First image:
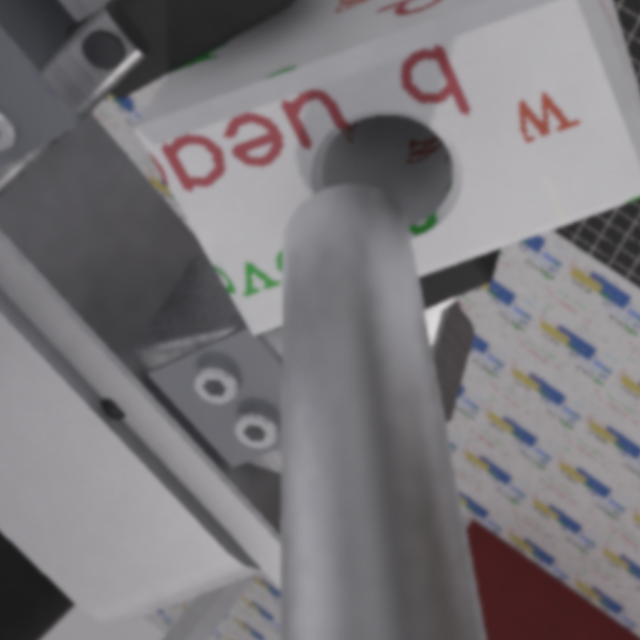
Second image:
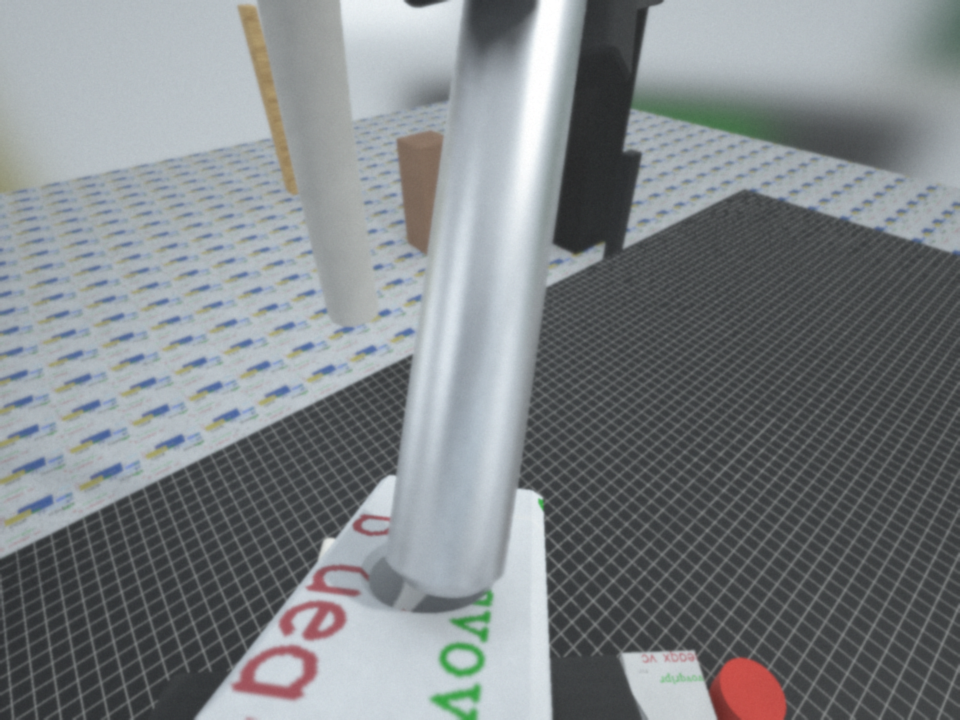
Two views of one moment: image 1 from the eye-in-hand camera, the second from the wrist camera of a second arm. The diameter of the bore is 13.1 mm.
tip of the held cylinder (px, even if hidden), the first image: x=346, y=228
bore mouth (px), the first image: x=387, y=177
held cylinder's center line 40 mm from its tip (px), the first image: x=376, y=564
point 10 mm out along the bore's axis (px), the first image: x=377, y=233
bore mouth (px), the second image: x=429, y=568
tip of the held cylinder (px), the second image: x=443, y=575
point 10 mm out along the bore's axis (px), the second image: x=433, y=483
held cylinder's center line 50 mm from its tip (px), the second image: x=514, y=75
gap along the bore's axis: 2.7 mm
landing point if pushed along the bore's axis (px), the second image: x=442, y=600
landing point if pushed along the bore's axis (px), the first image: x=349, y=213

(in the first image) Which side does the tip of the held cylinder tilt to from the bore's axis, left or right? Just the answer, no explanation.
left

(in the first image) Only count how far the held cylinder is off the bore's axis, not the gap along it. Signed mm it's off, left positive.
3.0 mm

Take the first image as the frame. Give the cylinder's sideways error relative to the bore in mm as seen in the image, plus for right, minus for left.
-3.0 mm

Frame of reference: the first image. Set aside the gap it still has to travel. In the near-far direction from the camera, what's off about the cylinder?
It's too far from the camera.

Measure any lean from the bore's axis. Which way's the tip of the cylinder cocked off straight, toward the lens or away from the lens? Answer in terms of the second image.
Toward

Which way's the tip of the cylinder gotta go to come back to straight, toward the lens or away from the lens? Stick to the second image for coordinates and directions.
Away

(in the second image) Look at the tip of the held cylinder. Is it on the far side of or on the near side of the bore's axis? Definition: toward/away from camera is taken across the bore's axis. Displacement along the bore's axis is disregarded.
near side

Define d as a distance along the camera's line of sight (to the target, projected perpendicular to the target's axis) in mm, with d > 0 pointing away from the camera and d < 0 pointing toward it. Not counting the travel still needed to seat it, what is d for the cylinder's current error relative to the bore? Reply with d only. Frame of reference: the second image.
-5.4
